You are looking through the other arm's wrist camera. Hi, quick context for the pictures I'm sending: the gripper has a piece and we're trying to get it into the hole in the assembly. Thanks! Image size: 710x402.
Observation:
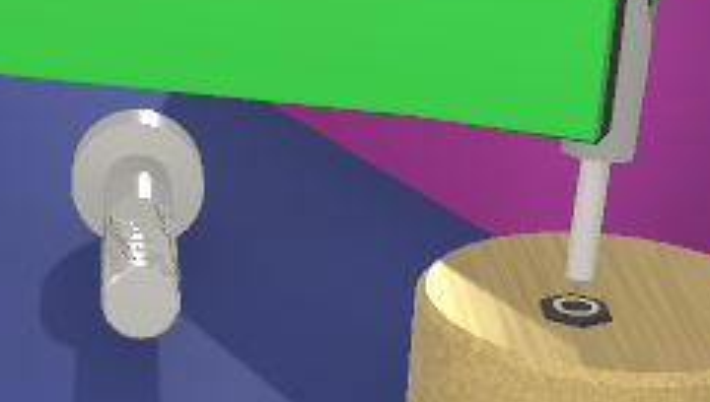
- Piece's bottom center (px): (578, 280)
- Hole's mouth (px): (576, 306)
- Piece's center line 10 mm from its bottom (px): (588, 211)
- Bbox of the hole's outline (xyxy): [559, 300, 592, 312]
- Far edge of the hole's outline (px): (576, 300)
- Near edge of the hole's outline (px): (575, 312)
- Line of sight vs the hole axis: 68.5°
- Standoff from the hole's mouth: 4 mm
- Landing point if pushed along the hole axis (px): (575, 308)
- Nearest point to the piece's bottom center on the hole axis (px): (579, 279)
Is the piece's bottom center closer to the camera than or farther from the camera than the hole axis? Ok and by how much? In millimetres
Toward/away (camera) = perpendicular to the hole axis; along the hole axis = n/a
1 mm closer
